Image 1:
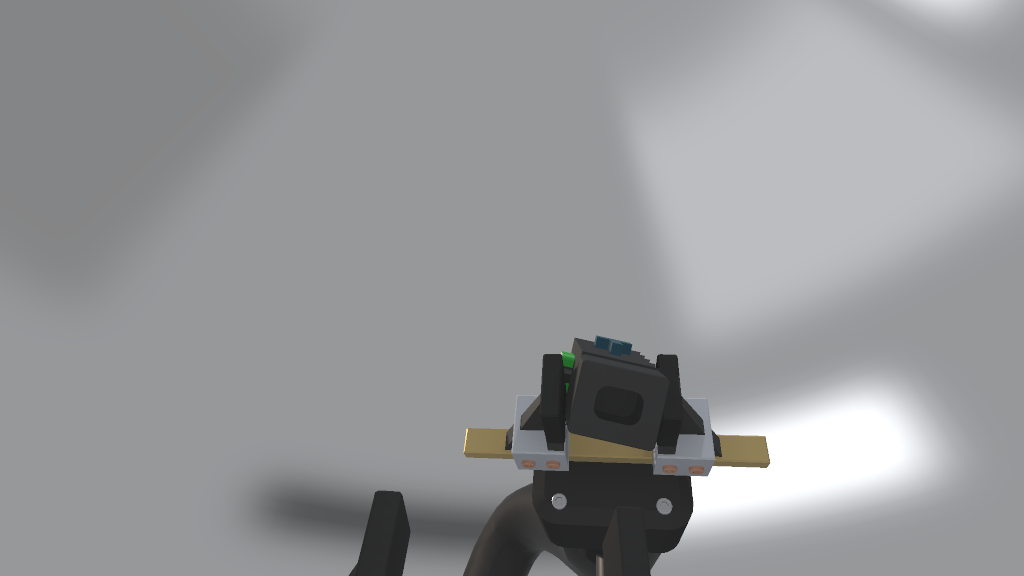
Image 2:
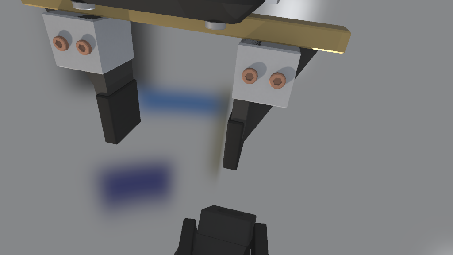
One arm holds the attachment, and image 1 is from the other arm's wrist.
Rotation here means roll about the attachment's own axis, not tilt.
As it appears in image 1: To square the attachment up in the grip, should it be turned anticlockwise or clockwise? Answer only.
Anticlockwise
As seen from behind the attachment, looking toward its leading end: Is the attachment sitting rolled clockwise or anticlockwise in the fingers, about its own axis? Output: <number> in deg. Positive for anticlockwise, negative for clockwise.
14
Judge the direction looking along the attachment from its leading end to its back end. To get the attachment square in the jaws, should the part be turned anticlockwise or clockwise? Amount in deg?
14 degrees anticlockwise
